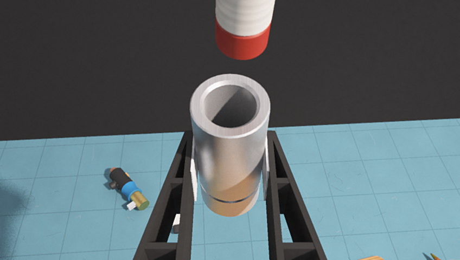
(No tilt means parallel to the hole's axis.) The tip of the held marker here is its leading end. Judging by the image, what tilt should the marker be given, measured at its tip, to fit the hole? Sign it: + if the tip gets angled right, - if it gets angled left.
2°

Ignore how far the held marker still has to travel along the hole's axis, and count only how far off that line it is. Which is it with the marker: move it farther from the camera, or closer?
Move it closer to the camera, 5.5 mm.

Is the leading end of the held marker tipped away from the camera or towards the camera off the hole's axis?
away

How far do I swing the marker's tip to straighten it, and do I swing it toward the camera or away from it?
6°, toward the camera

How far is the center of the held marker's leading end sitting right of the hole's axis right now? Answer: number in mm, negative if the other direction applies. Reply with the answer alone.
+2.7

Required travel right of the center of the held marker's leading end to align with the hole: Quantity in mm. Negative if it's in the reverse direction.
-2.7

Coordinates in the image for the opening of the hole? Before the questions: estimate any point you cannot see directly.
(229,103)

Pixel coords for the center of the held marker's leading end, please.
(241,41)

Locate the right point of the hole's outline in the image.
(257,103)

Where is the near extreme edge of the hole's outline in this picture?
(229,126)

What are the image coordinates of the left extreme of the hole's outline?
(202,103)

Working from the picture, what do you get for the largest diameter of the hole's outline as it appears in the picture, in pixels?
54

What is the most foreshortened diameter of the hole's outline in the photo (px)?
43

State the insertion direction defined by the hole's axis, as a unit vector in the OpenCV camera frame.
[0.00, 0.55, 0.83]

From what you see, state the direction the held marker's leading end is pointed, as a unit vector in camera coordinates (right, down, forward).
[-0.03, 0.46, 0.89]

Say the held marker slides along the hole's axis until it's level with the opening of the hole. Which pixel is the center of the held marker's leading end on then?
(239,88)
